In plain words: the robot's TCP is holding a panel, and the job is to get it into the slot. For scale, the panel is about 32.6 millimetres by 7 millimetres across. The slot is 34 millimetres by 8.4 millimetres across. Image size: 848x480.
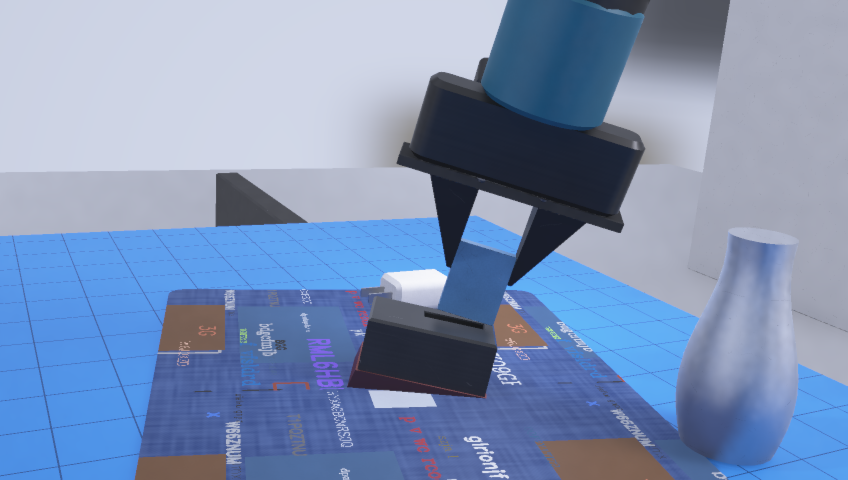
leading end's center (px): (465, 315)
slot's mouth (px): (454, 320)
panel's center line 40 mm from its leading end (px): (487, 250)
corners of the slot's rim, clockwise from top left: (425, 311), (483, 324), (484, 329), (425, 316)
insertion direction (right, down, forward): [-0.22, 0.94, 0.25]
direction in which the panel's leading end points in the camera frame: [-0.29, 0.92, 0.24]
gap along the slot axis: 3.7 mm
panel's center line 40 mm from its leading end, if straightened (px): (481, 249)
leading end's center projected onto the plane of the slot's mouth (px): (463, 321)
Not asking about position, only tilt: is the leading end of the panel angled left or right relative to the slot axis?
left
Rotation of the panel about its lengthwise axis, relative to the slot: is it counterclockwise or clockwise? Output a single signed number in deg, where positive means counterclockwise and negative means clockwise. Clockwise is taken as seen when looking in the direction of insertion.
-1
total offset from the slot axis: 5.3 mm
